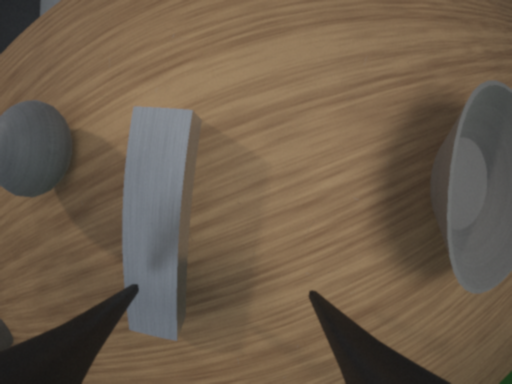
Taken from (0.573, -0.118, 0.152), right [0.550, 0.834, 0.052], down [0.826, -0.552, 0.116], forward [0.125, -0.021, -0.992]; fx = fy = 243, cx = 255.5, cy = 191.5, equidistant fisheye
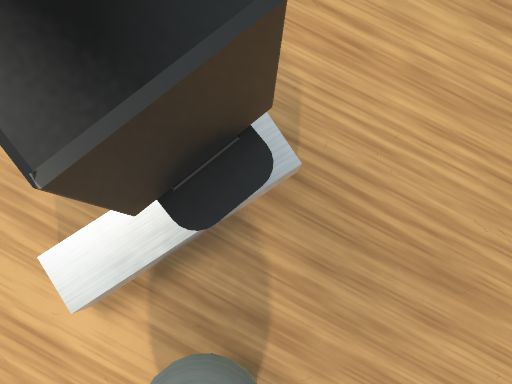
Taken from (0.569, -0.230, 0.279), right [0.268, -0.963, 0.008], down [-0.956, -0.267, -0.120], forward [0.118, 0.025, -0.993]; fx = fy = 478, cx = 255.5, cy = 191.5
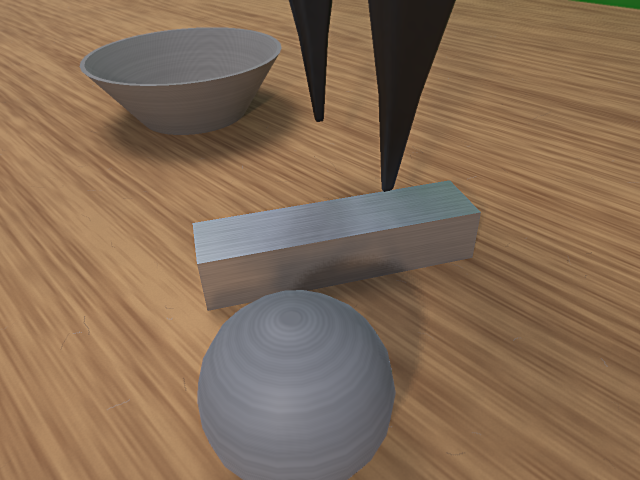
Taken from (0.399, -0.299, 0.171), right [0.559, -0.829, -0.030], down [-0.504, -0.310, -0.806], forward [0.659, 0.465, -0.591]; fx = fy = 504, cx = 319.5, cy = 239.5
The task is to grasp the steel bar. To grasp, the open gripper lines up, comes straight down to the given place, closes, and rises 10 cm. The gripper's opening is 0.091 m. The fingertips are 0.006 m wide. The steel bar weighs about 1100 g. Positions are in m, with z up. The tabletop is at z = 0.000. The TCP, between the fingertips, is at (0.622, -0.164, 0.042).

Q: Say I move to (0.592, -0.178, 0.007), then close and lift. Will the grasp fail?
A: No.

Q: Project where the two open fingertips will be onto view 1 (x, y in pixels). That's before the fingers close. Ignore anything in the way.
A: (119, 237) and (253, 244)
